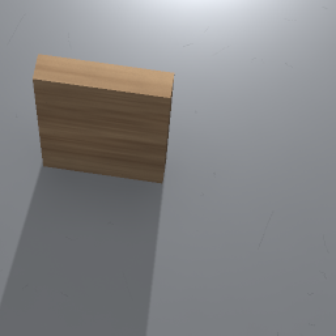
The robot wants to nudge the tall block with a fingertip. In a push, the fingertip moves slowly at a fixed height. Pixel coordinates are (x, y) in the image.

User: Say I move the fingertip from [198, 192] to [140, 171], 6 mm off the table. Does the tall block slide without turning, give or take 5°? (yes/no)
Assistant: yes
